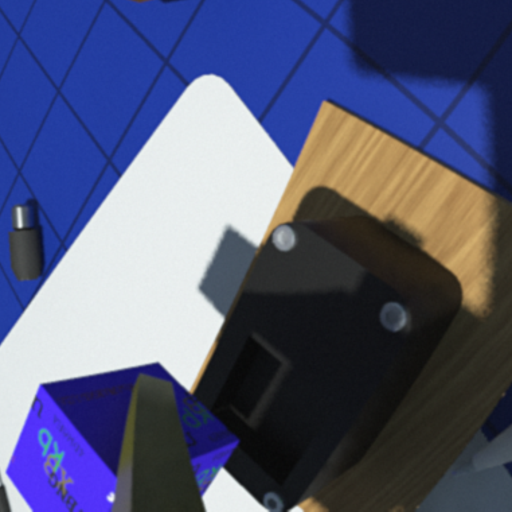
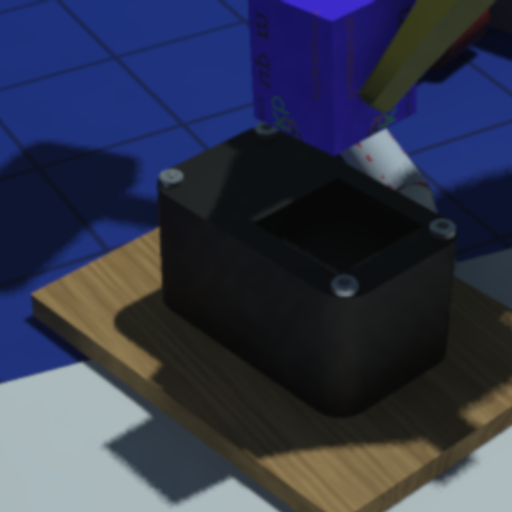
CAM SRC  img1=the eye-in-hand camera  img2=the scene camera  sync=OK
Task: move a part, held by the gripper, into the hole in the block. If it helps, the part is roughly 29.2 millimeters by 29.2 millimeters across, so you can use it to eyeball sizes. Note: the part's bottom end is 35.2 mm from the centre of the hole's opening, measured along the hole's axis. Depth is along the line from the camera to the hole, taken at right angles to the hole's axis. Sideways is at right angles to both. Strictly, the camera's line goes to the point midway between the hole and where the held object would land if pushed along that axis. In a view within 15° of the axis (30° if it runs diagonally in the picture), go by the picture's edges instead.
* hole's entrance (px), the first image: (265, 412)
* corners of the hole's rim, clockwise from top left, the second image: (252, 222), (338, 177), (424, 225), (337, 275)

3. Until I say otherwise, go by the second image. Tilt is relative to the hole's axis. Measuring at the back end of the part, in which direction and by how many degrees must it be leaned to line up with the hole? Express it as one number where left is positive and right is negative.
-3°

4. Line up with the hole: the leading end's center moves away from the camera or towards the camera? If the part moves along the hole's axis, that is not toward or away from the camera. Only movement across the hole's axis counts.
away

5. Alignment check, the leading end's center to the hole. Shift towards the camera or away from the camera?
away
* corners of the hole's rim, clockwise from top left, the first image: (249, 334), (334, 406), (280, 487), (206, 416)
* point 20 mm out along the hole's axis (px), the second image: (340, 161)
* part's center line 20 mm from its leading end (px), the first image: (113, 461)
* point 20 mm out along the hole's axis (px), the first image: (220, 432)
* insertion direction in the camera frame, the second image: [0.04, 0.77, 0.64]
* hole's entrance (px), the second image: (338, 224)
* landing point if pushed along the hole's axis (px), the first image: (258, 406)
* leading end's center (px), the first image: (173, 442)

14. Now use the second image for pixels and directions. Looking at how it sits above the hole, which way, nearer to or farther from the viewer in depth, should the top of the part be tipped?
Toward the viewer
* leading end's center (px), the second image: (334, 115)
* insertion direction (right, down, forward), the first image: [0.70, 0.01, 0.72]
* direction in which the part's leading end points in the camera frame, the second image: [0.08, 0.79, 0.60]
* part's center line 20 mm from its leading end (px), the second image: (333, 43)
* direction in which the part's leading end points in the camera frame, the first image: [0.67, 0.07, 0.74]
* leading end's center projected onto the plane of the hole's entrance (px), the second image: (330, 228)

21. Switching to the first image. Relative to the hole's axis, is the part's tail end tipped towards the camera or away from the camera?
towards

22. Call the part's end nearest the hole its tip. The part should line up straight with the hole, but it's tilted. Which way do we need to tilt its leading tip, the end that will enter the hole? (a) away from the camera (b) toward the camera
b

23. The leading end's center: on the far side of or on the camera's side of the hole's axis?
far side

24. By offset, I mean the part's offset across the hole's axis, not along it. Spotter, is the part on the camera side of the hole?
No
